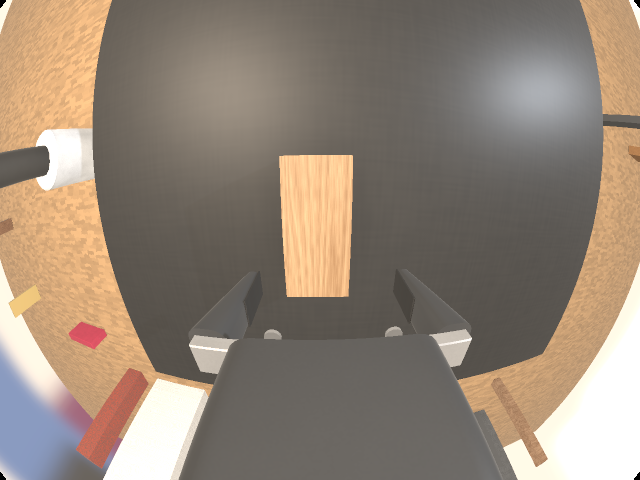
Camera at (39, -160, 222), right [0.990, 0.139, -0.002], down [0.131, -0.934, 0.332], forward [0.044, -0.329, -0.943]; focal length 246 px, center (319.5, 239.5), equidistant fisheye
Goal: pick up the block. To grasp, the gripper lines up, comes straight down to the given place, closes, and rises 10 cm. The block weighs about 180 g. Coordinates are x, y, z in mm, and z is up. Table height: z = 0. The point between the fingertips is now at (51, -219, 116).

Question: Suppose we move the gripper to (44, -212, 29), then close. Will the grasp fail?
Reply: No

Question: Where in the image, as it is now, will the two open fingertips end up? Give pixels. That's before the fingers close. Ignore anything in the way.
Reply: (276, 222) and (357, 220)

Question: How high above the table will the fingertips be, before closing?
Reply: 29 mm

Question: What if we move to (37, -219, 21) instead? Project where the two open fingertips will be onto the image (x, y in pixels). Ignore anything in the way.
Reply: (269, 226) and (347, 224)

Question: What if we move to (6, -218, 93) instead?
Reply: (199, 252) and (307, 252)
